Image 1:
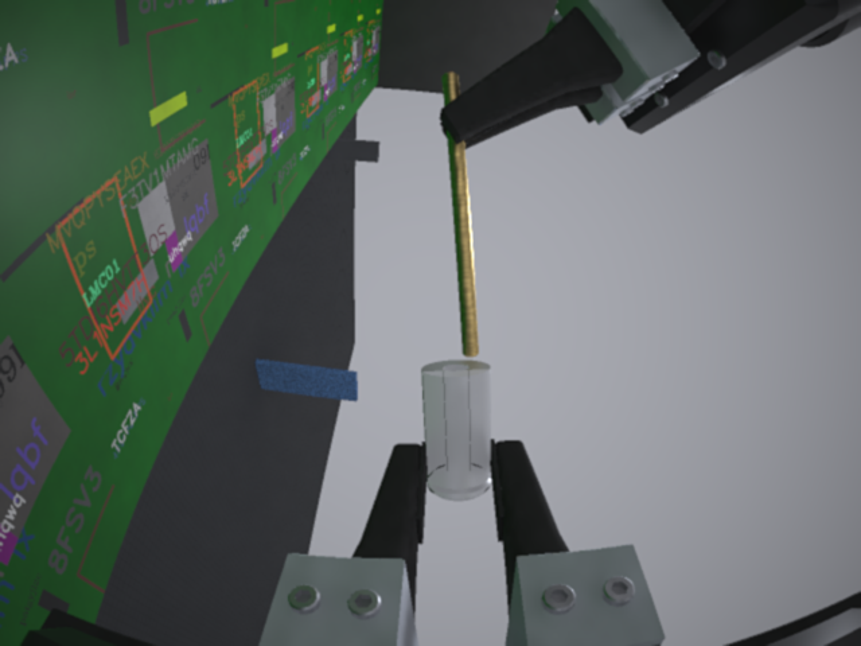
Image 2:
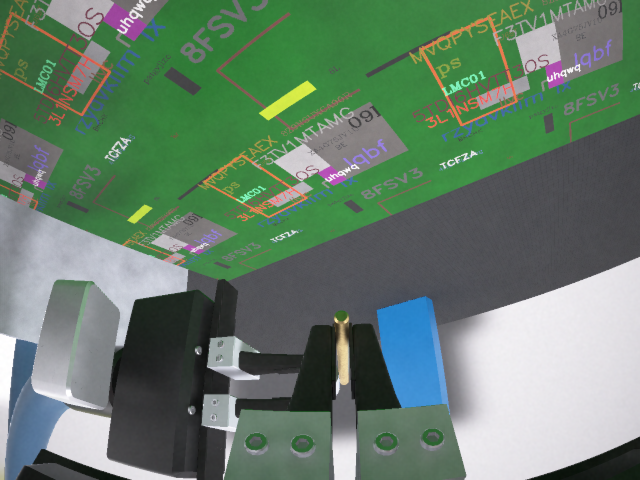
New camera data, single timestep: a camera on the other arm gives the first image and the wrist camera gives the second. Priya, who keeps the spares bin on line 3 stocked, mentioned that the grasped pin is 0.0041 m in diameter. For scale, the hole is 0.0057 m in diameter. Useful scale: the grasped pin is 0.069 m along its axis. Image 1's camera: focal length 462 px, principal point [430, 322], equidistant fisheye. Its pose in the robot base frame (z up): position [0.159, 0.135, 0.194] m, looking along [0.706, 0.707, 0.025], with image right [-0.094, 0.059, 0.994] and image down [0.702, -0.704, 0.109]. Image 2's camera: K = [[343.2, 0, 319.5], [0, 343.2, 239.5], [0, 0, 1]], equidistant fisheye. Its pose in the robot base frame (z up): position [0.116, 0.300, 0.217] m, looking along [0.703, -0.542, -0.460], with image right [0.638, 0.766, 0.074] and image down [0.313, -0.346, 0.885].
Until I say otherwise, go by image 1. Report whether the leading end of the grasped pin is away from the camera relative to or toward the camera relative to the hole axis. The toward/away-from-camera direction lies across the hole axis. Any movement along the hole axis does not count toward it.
away
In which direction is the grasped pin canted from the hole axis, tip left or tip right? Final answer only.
right
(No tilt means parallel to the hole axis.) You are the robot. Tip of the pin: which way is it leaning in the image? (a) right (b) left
a
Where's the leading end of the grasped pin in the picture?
[470, 355]
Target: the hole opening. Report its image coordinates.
[455, 367]
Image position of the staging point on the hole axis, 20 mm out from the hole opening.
[452, 277]
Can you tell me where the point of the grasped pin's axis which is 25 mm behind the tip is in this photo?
[464, 252]
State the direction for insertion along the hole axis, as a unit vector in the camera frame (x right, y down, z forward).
[0.04, 0.99, 0.15]
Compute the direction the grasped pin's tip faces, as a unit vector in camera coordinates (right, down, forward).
[0.07, 0.99, 0.15]
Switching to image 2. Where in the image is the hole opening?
[321, 373]
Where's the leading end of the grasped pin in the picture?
[344, 380]
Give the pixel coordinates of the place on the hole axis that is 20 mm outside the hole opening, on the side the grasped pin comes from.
[318, 362]
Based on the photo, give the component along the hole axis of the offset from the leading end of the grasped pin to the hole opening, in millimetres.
0.3 mm
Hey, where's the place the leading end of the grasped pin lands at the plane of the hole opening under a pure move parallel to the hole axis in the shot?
[344, 381]
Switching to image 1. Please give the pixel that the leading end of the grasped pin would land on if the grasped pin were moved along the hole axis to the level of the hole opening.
[470, 357]
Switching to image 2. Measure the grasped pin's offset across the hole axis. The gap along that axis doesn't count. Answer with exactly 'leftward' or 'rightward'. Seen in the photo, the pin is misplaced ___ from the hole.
rightward
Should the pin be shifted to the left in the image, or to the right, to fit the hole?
It should be shifted to the left.
